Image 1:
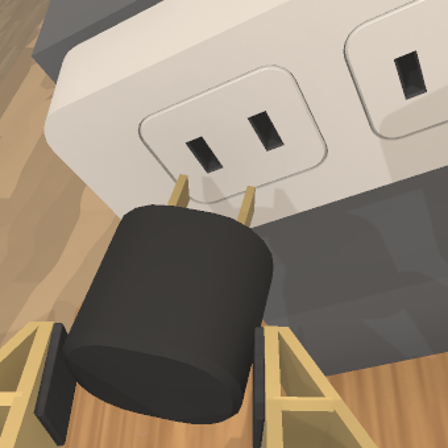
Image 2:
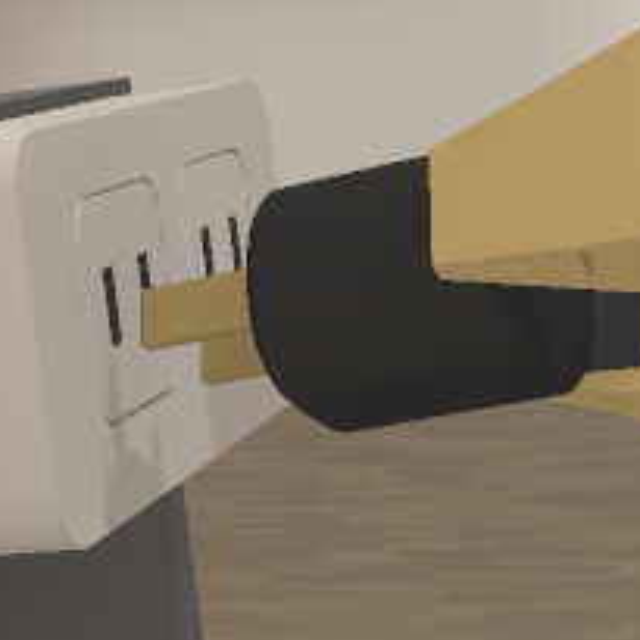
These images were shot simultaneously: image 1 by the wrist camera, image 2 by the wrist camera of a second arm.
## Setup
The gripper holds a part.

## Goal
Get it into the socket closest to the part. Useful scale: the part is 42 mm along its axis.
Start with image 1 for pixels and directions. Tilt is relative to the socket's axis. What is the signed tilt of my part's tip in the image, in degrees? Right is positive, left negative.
12°
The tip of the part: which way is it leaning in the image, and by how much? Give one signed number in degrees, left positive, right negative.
-12°
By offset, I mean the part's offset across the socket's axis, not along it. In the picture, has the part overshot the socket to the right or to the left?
It has overshot to the left.
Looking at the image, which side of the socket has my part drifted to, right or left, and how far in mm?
Left, 3 mm
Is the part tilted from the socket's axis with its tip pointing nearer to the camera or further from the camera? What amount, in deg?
further, 1°
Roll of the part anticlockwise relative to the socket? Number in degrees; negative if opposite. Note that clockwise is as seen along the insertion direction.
-28
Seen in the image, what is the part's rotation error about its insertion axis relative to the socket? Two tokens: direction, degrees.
clockwise 28
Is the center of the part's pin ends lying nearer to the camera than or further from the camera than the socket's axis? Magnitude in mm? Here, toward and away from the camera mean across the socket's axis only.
further, 6 mm
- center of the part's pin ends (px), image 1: (218, 191)
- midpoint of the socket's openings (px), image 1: (234, 143)
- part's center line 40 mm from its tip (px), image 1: (154, 377)
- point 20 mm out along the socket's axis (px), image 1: (232, 226)
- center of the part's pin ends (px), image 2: (173, 339)
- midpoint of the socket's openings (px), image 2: (129, 298)
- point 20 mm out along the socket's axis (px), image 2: (310, 280)
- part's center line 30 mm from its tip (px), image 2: (435, 286)
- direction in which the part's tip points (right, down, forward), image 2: [-0.86, 0.15, 0.50]
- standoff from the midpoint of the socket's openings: 6 mm
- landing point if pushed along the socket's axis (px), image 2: (119, 344)
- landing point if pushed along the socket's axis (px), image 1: (219, 169)
